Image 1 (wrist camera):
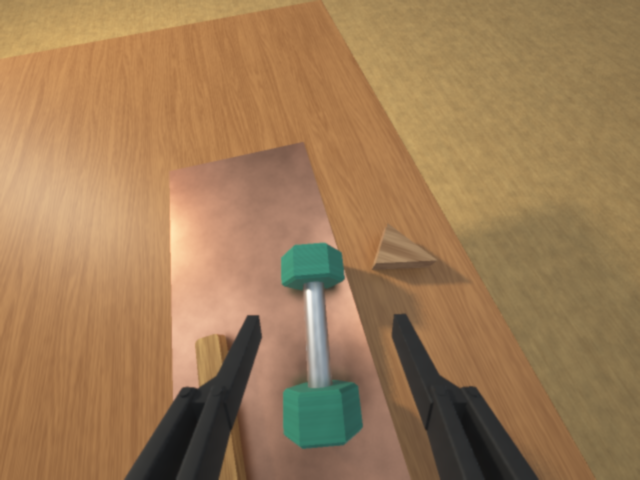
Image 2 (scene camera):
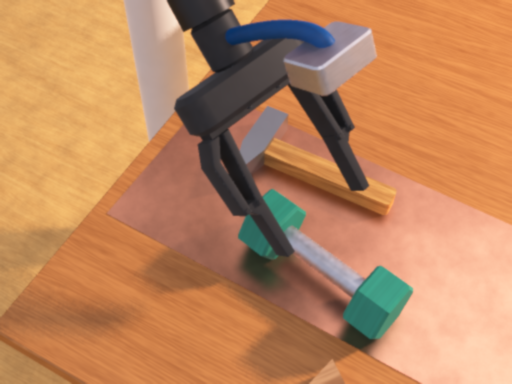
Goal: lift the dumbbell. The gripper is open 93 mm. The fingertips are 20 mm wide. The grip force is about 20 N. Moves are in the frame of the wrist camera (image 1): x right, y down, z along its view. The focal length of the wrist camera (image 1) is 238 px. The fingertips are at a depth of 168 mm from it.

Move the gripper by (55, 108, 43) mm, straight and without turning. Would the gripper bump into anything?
Yes.

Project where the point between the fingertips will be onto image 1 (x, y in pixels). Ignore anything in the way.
(387, 429)

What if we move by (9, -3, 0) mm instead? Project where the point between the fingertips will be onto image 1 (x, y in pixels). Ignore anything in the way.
(339, 321)

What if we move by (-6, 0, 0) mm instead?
(317, 326)
